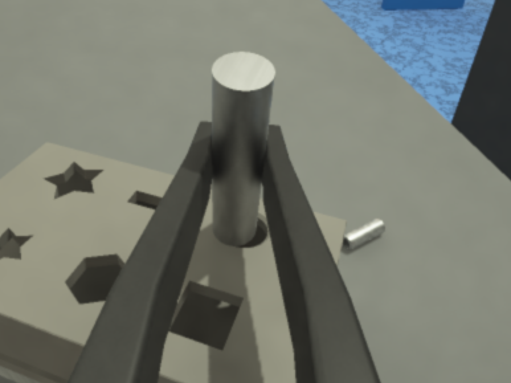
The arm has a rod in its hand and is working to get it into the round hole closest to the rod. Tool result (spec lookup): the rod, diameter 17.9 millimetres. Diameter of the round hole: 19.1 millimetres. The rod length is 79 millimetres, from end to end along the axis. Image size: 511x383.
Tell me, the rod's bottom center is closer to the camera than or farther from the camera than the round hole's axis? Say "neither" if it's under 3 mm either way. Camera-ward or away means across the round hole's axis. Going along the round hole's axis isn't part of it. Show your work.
Bottom at [234, 226], round hole at [244, 227]
Gap along the axis ≈ 1.9 mm
Pushed straight in, it lands at [234, 230]
Its miss has a component of 3.0 px closer to the camera
Scale that way ≈ 1.79 px/mm
Offset = 3.0 / 1.79 = 1.7 mm
So: neither

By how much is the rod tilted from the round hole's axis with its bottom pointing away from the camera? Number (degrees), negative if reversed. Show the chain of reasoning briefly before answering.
If it were straight, the rod would be seen about 45° from end-on
It's seen about 33° from end-on
Its back end leans 45 - 33 = 12° closer to the camera, so its bottom points farther from the camera
So: 12

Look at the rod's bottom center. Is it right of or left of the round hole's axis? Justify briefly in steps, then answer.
Bottom at [234, 226], round hole at [244, 227]
Gap along the axis ≈ 1.9 mm
Pushed straight in, it lands at [234, 230]
Its miss has a component of 10.6 px left
Scale that way ≈ 2.44 px/mm
Offset = 10.6 / 2.44 = 4.3 mm
So: left

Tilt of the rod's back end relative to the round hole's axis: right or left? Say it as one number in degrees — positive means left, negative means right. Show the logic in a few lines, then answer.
Bottom at [234, 226]
50 mm back along its center line: [239, 141]
If it were straight, that would be at [239, 122]
The difference has a component of 1.3 px right
At about 2.98 px/mm, that's 1.3 / 2.98 = 0.4 mm
Its back end leans asin(0.4 / 50) = 0° that way
So: 0

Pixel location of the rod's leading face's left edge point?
[212, 225]

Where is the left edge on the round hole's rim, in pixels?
[221, 226]

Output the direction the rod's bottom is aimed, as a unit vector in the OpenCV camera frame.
[-0.05, 0.70, 0.71]

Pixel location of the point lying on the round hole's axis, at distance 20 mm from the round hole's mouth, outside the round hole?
[247, 190]

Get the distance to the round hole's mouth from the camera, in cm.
19.0 cm

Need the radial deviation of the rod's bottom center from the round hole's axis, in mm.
4.7
